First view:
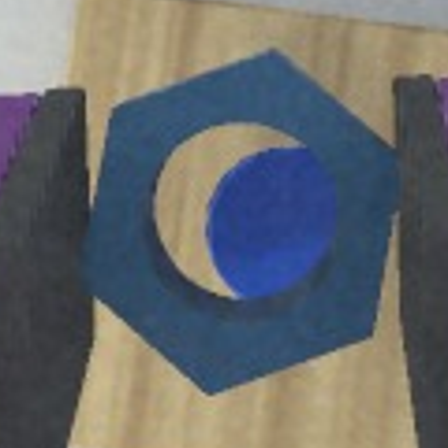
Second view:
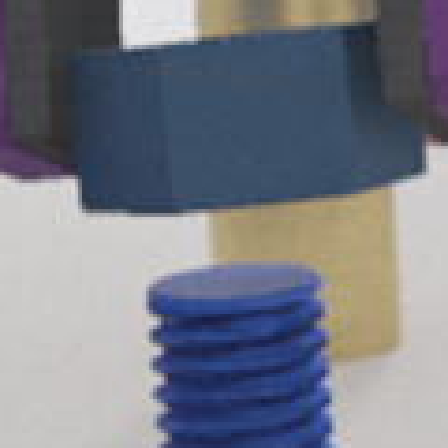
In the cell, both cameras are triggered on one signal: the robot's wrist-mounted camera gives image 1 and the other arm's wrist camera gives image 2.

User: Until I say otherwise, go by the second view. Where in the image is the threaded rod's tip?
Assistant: (233, 280)
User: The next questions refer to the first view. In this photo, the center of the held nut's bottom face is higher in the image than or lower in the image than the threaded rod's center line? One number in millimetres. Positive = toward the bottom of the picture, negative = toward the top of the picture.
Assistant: -1.5
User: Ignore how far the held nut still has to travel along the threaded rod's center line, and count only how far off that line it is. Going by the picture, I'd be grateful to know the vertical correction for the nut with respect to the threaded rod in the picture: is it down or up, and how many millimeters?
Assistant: Down, 1.5 mm
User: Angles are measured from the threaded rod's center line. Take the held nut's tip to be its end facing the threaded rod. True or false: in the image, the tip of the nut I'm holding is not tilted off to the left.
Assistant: False
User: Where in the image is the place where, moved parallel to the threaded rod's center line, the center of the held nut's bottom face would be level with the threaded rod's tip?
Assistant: (253, 204)
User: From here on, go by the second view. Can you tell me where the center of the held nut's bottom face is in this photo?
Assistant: (255, 195)
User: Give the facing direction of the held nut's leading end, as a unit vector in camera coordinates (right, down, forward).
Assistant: [0.11, 0.99, 0.04]
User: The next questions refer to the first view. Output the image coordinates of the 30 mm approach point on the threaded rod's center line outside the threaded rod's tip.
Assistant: (239, 248)
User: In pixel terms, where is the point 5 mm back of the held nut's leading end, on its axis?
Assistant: (243, 215)
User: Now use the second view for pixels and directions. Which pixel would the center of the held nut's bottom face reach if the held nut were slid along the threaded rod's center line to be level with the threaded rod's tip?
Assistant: (262, 285)
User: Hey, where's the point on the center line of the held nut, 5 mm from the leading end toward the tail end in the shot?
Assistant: (245, 101)
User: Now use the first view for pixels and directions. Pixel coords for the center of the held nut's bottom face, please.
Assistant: (246, 205)
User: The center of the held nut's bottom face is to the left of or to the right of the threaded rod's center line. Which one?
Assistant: left
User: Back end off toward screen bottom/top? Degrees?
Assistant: Toward screen bottom, 5°
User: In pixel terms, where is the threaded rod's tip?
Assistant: (285, 229)
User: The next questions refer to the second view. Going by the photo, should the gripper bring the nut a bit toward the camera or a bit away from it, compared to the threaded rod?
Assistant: A bit away from the camera, 2.0 mm.
